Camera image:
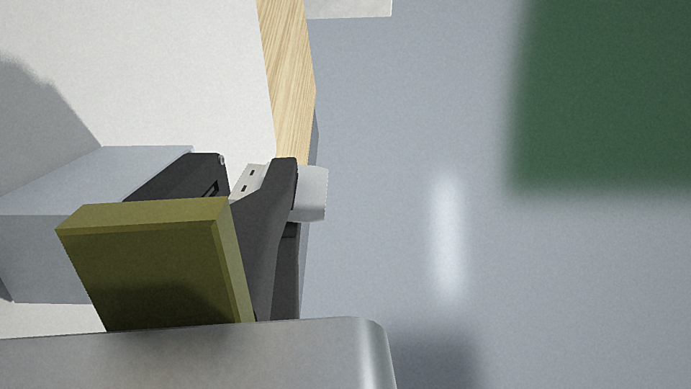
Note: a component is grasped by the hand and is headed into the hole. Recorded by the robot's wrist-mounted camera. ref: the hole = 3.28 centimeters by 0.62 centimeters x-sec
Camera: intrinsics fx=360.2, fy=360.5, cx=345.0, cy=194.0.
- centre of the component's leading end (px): [238, 185]
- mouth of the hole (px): [204, 200]
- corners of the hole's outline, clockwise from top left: [217, 179], [219, 190], [190, 224], [187, 211]
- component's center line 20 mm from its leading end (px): [287, 189]
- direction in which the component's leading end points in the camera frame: [-1.00, -0.08, -0.05]
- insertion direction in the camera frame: [-1.00, 0.00, 0.06]

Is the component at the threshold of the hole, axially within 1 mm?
no
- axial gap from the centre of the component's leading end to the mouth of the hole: 20.4 mm
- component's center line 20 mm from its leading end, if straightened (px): [286, 185]

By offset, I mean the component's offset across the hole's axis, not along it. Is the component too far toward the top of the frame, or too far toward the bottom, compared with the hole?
Too far toward the top

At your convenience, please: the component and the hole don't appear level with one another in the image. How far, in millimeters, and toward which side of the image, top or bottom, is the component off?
Toward the top, 6.2 mm

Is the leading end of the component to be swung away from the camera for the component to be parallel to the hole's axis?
yes

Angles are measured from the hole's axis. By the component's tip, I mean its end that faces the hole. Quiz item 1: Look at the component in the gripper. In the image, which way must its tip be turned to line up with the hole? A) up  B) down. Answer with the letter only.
B

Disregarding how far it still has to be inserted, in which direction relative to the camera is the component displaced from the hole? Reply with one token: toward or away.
toward

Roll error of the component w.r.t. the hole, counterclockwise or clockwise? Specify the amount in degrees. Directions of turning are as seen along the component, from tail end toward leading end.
2° counterclockwise
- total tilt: 8°
